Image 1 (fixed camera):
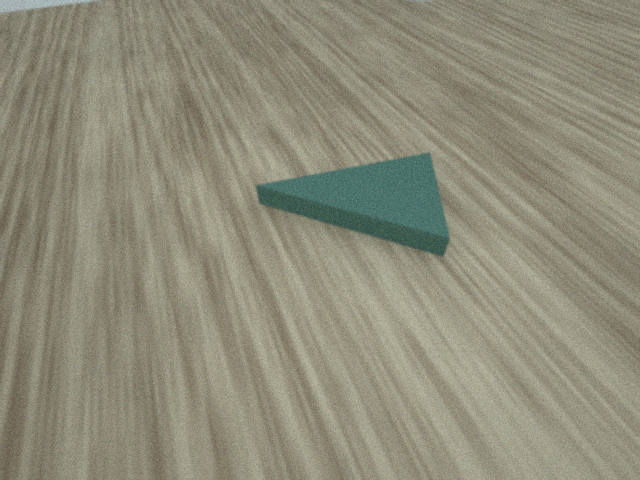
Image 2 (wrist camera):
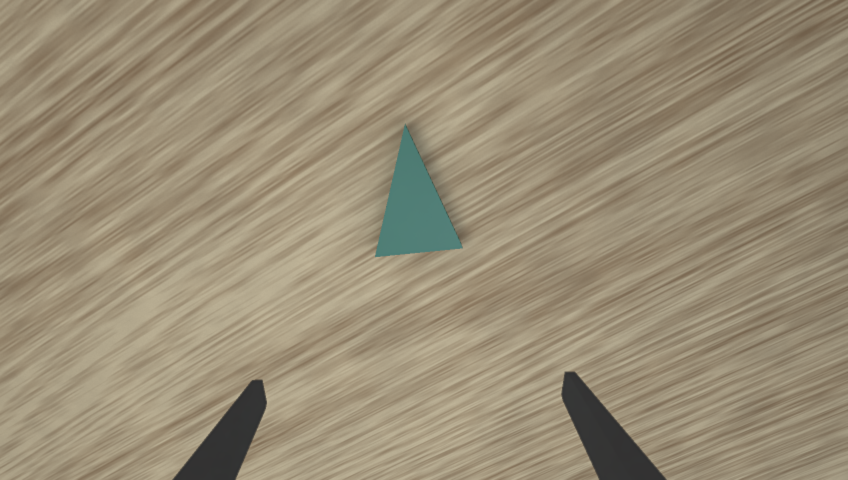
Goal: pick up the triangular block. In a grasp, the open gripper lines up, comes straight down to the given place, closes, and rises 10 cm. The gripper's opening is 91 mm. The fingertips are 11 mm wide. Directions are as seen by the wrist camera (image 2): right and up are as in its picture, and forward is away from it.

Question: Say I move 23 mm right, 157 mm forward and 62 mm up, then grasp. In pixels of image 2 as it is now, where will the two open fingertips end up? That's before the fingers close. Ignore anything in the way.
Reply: (388, 216) and (515, 214)

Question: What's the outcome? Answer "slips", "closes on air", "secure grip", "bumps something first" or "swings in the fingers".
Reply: bumps something first
